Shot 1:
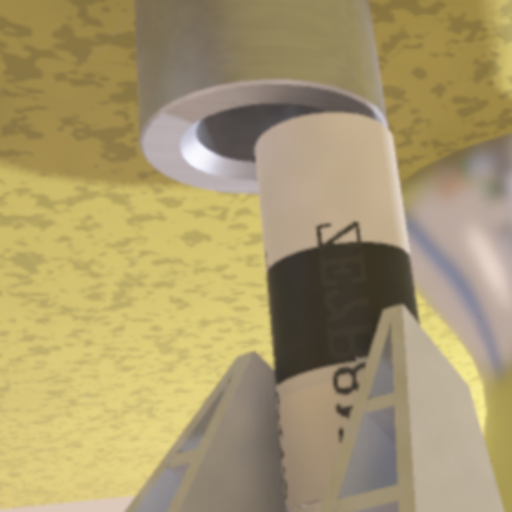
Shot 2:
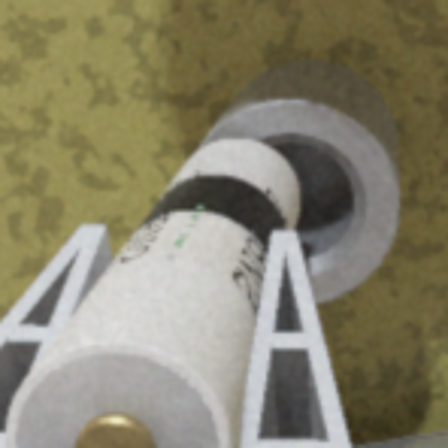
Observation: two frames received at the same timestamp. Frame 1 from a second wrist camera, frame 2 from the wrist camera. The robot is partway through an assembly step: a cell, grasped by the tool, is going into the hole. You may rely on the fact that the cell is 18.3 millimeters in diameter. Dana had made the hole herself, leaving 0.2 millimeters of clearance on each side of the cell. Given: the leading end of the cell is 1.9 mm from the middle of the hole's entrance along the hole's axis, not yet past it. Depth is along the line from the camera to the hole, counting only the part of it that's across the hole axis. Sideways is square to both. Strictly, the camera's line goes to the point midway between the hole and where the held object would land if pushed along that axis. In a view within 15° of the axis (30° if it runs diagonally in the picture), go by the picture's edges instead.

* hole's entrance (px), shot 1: (269, 144)
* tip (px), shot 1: (324, 143)
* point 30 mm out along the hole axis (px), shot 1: (288, 355)
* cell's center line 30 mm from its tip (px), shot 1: (350, 356)
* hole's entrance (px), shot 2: (291, 206)
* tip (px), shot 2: (238, 197)
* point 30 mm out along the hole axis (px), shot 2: (267, 286)
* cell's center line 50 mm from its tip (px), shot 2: (160, 358)
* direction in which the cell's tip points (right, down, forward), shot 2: [-0.02, -0.21, 0.98]
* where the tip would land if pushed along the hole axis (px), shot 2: (240, 193)
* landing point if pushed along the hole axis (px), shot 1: (323, 131)
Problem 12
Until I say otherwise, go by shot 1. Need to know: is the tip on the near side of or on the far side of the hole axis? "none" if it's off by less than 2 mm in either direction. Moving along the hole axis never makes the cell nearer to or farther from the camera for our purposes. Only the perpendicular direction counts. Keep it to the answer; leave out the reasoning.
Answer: near side
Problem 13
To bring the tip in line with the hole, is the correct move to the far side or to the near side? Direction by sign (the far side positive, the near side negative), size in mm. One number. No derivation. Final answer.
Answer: 2.7
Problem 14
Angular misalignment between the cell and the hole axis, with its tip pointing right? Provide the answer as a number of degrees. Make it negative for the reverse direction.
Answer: 0
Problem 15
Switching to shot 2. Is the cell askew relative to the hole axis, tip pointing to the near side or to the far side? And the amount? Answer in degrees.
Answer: 0 deg
